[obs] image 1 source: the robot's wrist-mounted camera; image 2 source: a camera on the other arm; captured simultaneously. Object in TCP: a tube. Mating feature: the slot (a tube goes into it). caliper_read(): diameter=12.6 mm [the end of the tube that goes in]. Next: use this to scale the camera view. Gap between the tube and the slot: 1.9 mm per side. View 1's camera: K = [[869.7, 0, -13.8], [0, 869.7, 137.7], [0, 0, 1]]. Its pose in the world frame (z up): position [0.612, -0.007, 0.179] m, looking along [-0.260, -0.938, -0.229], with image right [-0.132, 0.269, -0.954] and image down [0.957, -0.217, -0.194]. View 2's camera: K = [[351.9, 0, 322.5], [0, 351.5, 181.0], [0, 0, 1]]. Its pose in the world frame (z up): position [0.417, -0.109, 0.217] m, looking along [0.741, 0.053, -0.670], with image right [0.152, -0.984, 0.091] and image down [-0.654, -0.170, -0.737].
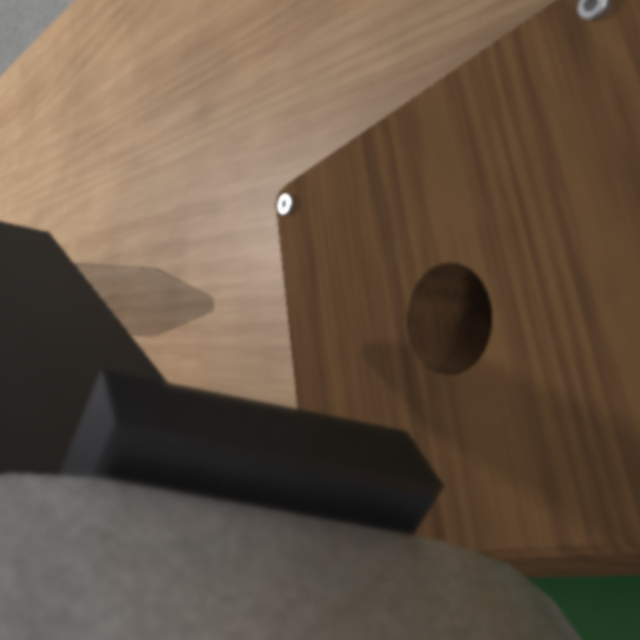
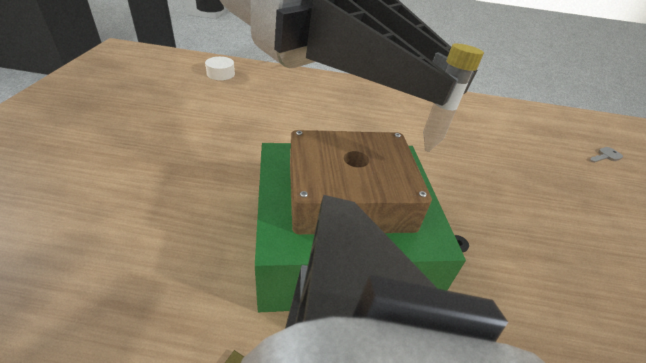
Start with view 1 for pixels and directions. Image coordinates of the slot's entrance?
[447, 318]
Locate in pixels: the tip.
[210, 304]
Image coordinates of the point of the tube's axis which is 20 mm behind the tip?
[109, 299]
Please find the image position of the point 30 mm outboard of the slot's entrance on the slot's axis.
[268, 286]
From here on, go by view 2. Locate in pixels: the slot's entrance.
[356, 159]
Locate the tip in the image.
[427, 150]
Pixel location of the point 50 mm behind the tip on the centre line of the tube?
[460, 68]
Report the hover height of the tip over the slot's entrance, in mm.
16 mm
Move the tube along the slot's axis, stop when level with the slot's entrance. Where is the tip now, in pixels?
[419, 170]
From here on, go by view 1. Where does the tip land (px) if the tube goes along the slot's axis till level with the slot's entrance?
[285, 316]
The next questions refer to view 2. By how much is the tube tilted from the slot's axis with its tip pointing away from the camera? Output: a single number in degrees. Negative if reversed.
-6
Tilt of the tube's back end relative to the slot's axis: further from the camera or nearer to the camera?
further
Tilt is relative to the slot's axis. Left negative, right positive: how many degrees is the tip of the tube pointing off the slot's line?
-2°
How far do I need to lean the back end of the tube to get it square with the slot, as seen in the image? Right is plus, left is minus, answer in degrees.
-2°
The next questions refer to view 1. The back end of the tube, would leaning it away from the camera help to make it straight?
No
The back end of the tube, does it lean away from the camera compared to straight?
Yes
